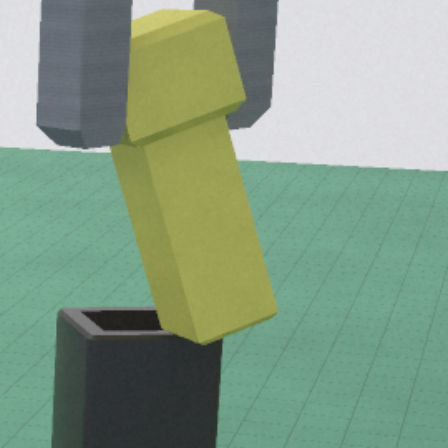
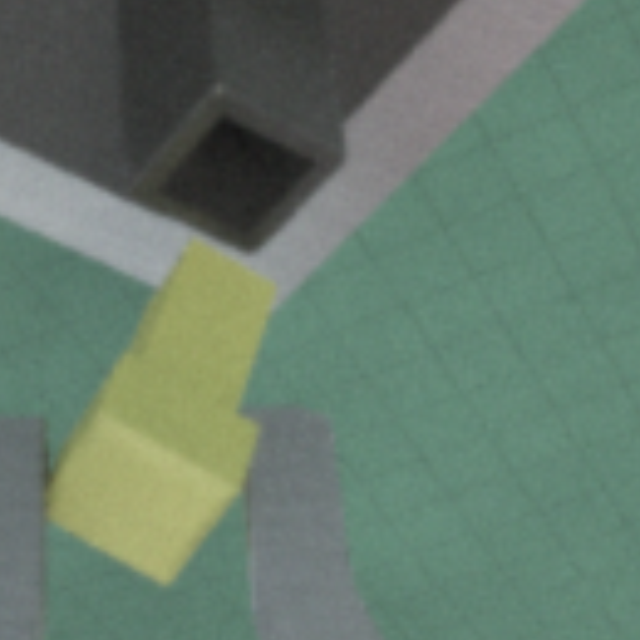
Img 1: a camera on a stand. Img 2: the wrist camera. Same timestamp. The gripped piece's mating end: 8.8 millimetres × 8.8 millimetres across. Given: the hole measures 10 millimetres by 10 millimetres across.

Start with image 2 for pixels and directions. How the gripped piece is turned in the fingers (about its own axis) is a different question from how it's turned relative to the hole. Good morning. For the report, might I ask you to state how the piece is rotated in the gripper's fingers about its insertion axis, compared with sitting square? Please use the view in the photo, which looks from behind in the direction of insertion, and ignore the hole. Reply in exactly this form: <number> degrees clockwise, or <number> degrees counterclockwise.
29 degrees clockwise
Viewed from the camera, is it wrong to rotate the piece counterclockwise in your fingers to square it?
No
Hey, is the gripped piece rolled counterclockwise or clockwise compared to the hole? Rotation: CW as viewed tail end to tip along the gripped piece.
counterclockwise
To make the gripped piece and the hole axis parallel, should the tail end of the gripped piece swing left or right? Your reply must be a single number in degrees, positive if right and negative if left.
14
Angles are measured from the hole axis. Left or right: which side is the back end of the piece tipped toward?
Left
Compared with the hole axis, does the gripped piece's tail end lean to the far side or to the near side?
near side
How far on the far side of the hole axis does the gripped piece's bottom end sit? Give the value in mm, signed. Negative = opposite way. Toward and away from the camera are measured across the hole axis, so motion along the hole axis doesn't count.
11.7
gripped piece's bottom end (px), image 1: [220, 325]
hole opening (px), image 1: [138, 320]
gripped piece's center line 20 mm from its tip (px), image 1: [168, 139]
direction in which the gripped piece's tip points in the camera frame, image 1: [0.32, 0.92, 0.23]
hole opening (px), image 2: [235, 177]
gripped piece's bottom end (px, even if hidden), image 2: [213, 291]
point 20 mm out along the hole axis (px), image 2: [252, 343]
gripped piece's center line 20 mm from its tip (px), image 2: [164, 421]
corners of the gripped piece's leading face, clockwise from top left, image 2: [196, 240], [270, 282], [230, 340], [158, 299]
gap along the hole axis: 1.7 mm
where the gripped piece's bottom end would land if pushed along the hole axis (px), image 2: [212, 278]
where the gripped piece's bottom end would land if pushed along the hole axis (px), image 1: [219, 342]
